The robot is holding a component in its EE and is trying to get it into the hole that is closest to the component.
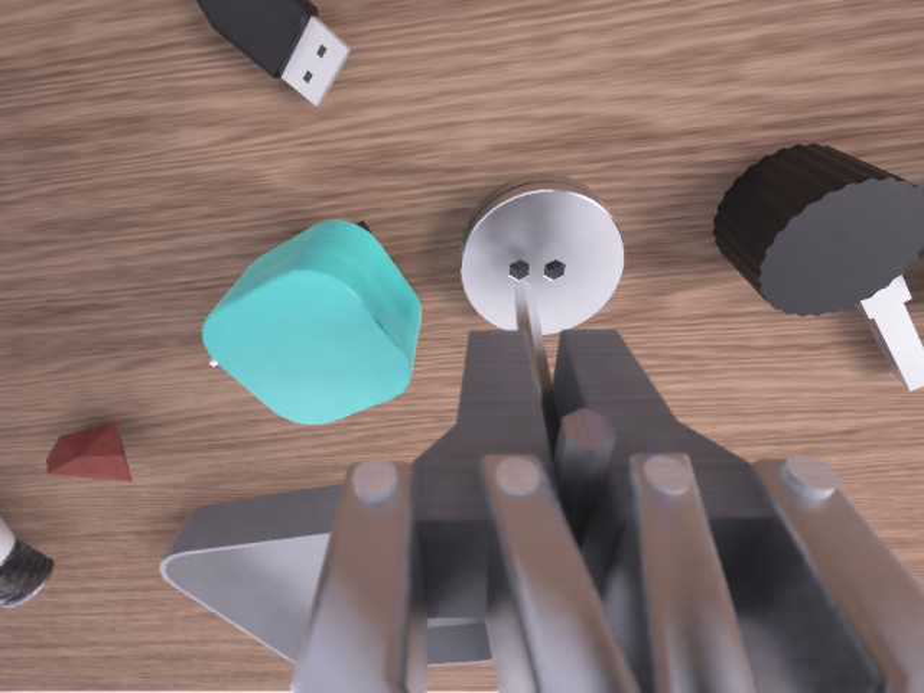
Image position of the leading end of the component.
(522, 289)
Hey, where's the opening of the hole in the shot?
(519, 270)
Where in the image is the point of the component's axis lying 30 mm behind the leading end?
(534, 368)
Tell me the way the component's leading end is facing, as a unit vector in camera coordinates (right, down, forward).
[0.03, -0.63, 0.78]
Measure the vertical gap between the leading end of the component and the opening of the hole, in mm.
9.6 mm
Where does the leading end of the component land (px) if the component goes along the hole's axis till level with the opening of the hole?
(519, 270)
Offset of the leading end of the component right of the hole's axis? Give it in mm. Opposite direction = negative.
0.0
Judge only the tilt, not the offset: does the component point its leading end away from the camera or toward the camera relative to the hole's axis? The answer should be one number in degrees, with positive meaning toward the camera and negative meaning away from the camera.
0.1
